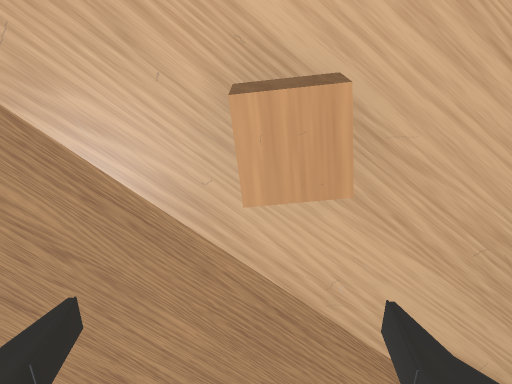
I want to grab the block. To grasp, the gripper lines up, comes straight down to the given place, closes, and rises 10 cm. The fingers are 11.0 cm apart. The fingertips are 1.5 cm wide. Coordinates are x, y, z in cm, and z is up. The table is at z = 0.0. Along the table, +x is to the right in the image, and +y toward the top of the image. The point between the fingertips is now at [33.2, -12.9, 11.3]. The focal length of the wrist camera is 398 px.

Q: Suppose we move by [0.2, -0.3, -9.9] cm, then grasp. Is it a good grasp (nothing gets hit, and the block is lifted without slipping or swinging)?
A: No

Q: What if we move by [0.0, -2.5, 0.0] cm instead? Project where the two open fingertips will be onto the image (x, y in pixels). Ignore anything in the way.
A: [91, 363] and [374, 367]

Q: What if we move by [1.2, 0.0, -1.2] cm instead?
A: [122, 290] and [404, 294]
